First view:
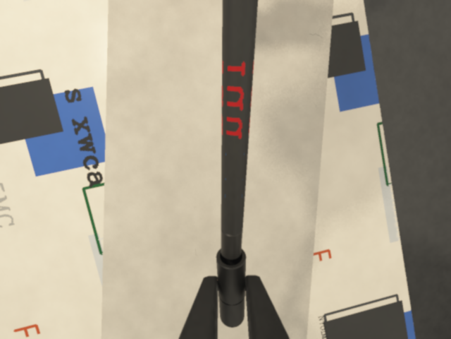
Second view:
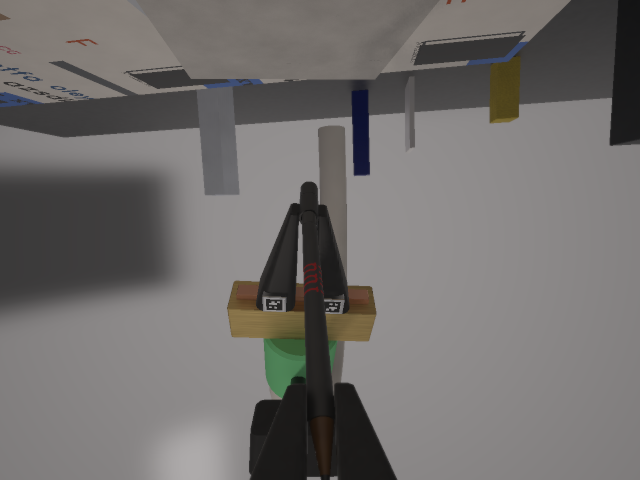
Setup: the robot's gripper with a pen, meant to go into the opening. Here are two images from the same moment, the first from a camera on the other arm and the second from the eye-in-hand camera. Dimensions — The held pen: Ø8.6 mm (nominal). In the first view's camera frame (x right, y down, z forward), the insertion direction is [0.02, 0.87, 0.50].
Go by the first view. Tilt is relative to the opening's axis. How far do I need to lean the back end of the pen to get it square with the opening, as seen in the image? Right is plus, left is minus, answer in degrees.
-2.2°

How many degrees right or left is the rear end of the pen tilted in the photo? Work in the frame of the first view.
2.2° right.

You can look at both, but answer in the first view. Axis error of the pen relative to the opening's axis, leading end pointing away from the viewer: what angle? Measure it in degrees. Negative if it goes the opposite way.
-0.2

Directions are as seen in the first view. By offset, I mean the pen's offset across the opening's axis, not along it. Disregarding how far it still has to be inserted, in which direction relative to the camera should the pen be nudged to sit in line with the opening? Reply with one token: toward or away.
toward

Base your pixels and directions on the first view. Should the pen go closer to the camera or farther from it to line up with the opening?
Closer
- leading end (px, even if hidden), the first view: (231, 252)
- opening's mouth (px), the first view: (231, 255)
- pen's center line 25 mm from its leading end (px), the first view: (232, 205)
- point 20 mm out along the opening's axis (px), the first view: (230, 218)
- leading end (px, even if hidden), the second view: (308, 216)
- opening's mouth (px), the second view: (308, 218)
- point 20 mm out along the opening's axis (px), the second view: (308, 235)
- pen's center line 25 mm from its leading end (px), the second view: (310, 238)
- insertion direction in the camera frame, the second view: [-0.02, -0.54, 0.84]
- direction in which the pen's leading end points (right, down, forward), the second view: [-0.06, -0.54, 0.84]
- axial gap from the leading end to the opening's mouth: 0.3 mm
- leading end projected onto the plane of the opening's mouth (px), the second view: (308, 216)
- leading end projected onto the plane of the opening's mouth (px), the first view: (231, 253)
